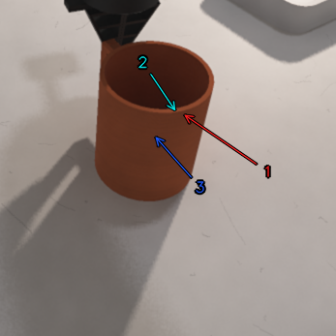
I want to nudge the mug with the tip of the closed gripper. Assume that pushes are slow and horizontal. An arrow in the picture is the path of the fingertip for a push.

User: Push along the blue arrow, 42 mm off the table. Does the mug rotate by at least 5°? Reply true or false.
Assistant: false
